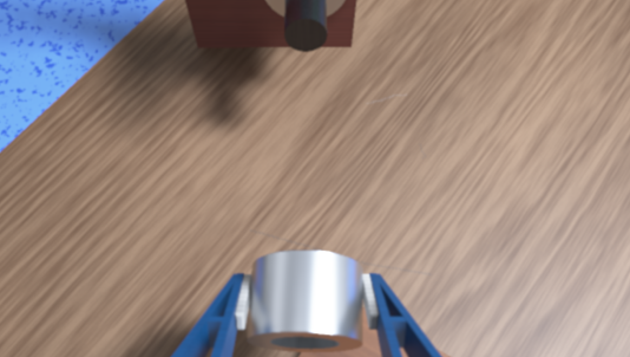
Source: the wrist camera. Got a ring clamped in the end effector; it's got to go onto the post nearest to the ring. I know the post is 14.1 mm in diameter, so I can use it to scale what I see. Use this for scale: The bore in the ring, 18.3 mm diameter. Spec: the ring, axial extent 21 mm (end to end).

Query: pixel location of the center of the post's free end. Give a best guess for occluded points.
(305, 35)
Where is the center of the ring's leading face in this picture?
(307, 268)
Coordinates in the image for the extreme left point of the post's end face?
(284, 36)
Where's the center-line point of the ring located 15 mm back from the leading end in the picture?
(305, 322)
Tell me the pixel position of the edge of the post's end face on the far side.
(305, 51)
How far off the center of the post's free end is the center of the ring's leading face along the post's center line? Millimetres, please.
81 mm
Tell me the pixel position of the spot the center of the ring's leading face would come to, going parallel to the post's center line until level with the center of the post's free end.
(305, 36)
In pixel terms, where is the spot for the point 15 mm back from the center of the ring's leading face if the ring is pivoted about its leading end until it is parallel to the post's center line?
(307, 321)
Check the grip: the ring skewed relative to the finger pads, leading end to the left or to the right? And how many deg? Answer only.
2° right
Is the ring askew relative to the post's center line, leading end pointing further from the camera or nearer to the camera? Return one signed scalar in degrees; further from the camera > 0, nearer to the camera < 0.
-1
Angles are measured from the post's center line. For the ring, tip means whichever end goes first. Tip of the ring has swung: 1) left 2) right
2
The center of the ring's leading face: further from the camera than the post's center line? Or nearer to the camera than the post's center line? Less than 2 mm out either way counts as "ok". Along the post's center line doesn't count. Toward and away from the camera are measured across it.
ok
